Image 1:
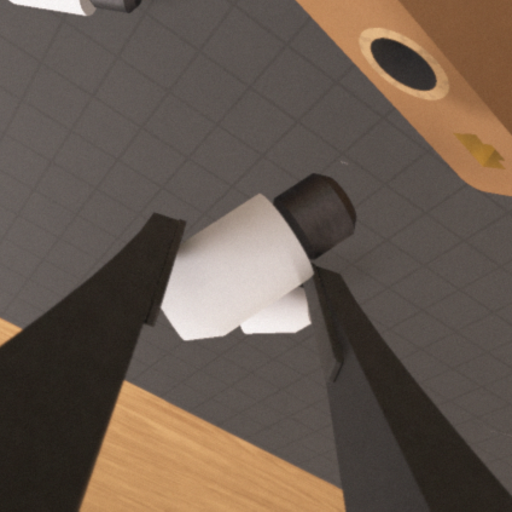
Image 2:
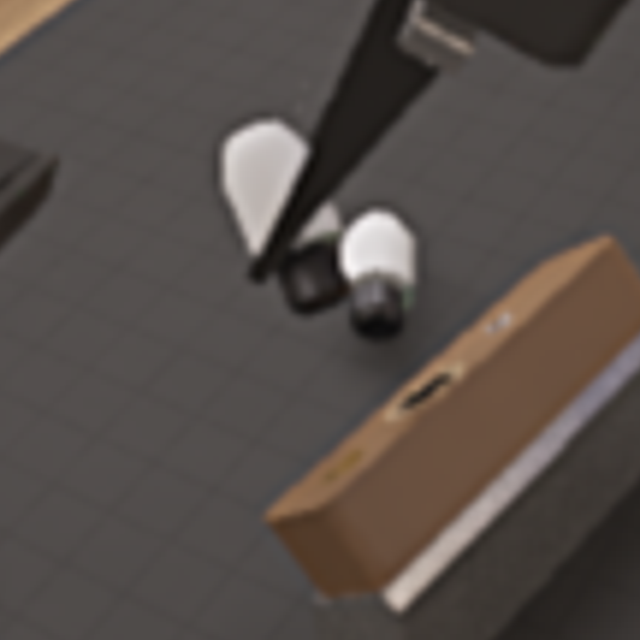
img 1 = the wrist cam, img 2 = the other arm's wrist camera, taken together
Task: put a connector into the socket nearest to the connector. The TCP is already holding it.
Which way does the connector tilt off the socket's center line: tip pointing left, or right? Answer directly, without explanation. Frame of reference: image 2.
Left
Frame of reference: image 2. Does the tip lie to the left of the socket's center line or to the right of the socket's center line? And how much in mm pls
7 mm left
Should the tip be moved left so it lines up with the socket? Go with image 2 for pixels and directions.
No
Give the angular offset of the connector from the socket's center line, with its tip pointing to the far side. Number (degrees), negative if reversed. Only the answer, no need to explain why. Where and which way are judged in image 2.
-16
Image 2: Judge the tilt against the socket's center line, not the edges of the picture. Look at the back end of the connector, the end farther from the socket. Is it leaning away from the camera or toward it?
Away
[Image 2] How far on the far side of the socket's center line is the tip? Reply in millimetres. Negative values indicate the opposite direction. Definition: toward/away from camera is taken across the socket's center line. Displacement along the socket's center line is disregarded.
-3
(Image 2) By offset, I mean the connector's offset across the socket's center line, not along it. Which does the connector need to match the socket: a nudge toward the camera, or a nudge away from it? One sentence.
It needs a nudge away from the camera.
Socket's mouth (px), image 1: [402, 65]
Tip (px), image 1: [341, 198]
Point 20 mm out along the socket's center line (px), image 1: [346, 141]
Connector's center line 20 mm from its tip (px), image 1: [260, 251]
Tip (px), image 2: [325, 307]
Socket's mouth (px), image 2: [424, 392]
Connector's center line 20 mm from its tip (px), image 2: [291, 225]
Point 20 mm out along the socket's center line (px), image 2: [374, 319]
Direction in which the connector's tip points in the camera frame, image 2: [0.40, 0.90, -0.16]
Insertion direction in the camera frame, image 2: [0.56, 0.82, 0.14]
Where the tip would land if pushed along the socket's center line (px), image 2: [399, 412]
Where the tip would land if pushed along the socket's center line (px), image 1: [420, 90]
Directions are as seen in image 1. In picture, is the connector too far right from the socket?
Yes
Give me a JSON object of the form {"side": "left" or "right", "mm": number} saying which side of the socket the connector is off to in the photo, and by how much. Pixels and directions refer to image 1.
{"side": "right", "mm": 6}
